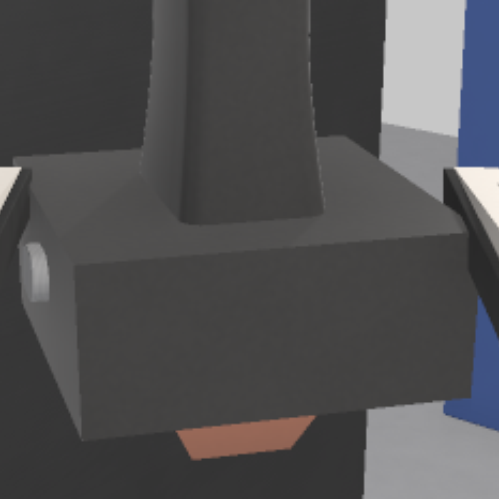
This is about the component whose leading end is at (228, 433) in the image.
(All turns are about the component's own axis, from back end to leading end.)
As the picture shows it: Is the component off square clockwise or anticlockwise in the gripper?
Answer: anticlockwise
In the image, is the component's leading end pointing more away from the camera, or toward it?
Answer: away
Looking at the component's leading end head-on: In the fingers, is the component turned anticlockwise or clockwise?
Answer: clockwise
